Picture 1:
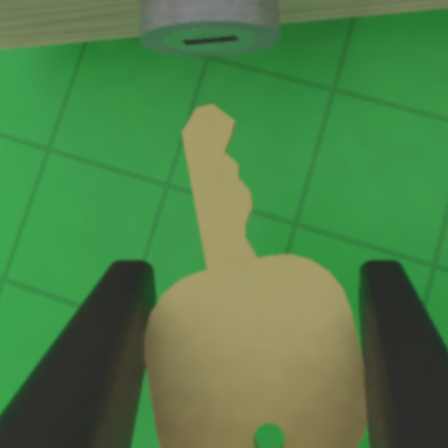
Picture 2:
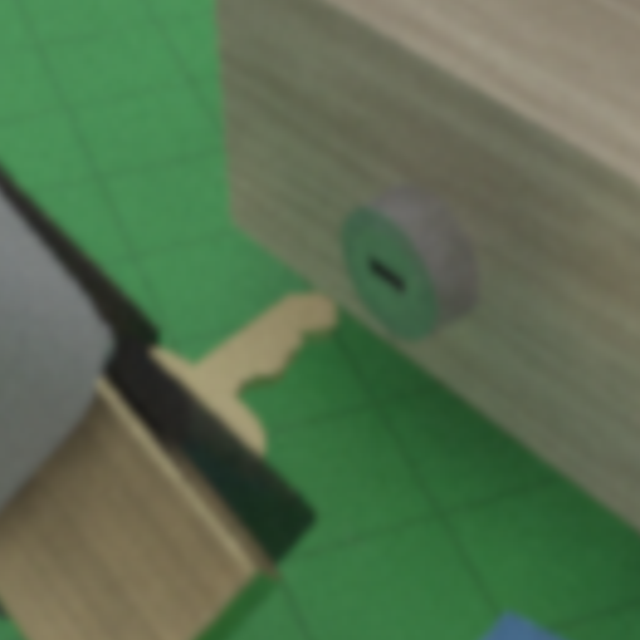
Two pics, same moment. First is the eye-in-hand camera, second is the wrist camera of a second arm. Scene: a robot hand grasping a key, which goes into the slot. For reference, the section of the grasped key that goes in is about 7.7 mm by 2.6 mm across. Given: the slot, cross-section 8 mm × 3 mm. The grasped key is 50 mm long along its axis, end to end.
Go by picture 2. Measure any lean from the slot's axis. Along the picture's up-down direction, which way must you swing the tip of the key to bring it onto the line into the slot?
Downward
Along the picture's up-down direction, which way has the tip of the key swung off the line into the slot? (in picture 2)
Upward
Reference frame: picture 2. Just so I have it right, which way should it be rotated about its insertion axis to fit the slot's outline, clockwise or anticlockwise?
Anticlockwise
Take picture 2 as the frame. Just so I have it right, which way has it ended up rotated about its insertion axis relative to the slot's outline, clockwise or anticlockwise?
Clockwise
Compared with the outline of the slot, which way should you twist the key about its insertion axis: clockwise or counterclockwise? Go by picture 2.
Twist it counterclockwise.
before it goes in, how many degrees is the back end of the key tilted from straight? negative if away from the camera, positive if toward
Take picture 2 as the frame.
+7°
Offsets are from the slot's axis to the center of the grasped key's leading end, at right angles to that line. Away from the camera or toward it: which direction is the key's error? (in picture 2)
Away from the camera.
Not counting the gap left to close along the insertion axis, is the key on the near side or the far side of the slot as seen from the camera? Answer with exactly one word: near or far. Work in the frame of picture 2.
far
